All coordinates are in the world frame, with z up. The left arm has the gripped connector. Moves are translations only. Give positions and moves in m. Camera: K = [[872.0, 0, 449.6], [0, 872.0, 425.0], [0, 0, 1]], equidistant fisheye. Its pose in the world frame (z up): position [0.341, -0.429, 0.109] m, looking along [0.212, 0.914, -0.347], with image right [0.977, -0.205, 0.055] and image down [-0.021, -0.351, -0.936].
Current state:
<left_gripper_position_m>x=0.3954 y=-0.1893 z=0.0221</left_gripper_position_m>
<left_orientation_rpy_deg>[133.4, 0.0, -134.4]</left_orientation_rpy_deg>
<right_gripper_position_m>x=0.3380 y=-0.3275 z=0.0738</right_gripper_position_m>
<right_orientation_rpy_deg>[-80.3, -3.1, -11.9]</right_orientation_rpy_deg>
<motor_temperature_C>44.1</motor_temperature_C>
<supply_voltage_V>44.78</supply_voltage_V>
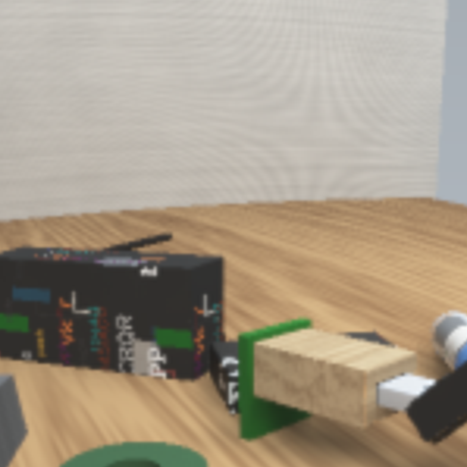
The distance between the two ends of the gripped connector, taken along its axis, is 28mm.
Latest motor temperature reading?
44.1 C
